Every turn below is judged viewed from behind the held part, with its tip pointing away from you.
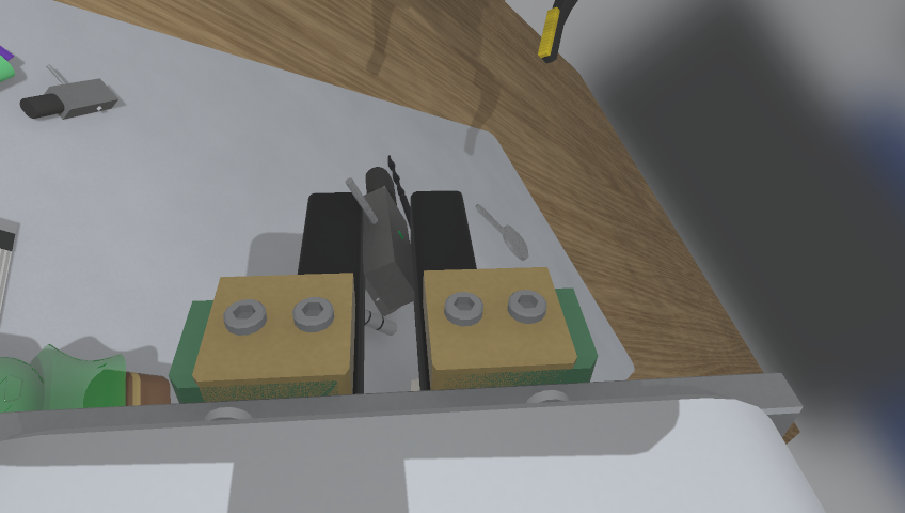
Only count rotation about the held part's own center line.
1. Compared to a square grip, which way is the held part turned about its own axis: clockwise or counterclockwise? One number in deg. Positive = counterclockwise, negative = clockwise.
25
